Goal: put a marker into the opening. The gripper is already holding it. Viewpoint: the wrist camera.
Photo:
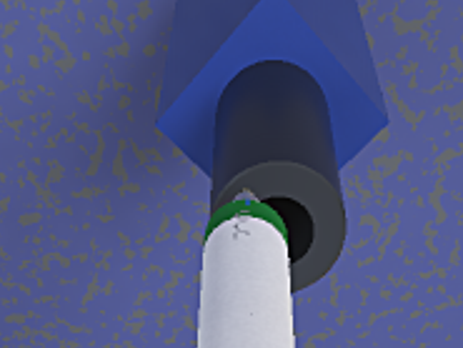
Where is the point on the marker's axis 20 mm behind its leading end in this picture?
[245, 257]

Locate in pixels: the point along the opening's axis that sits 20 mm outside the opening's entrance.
[280, 296]

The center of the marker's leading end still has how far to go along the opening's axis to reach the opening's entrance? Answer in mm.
6.8 mm

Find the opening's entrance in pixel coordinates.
[277, 232]

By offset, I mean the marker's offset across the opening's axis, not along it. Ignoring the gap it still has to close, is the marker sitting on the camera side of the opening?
Yes

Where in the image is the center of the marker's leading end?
[245, 192]

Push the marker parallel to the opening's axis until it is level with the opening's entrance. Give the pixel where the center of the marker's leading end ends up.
[245, 172]

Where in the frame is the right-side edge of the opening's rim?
[314, 231]
